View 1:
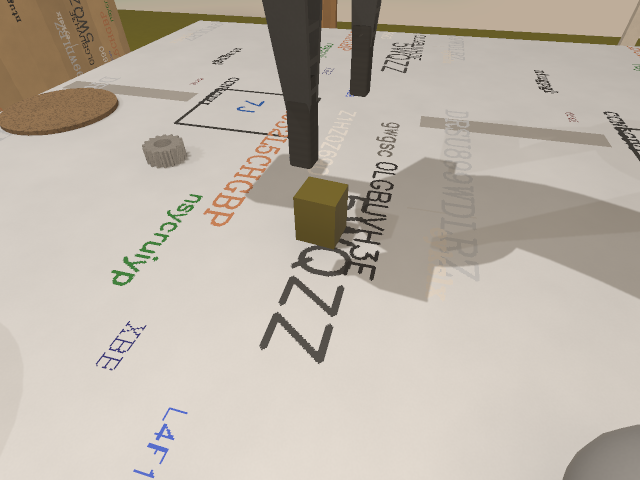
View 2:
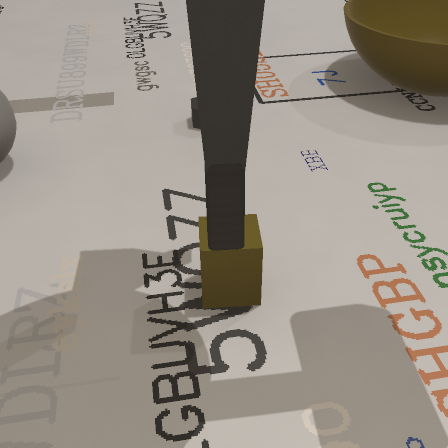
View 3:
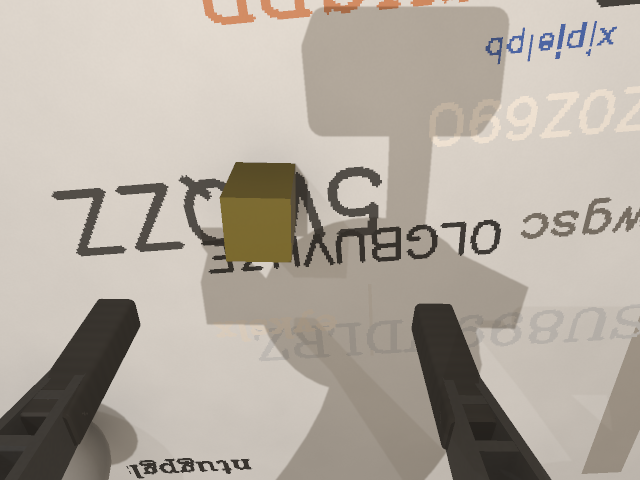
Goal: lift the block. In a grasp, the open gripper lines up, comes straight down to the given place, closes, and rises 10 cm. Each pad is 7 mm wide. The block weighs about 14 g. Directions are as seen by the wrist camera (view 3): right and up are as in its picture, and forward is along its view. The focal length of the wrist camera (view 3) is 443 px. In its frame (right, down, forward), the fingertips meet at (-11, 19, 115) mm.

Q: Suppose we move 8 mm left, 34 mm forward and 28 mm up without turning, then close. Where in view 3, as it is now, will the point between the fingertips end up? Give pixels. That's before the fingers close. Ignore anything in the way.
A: (261, 214)

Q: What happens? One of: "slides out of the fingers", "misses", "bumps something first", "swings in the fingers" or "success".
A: success

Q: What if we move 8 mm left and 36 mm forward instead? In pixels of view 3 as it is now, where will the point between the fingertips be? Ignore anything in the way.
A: (261, 297)

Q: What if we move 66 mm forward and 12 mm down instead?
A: (292, 316)

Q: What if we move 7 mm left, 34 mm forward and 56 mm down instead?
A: (266, 463)

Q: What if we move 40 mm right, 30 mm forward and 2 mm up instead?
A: (406, 293)

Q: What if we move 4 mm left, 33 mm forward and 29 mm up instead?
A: (274, 210)

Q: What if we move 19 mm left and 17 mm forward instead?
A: (216, 305)

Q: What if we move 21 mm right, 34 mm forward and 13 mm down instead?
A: (347, 335)
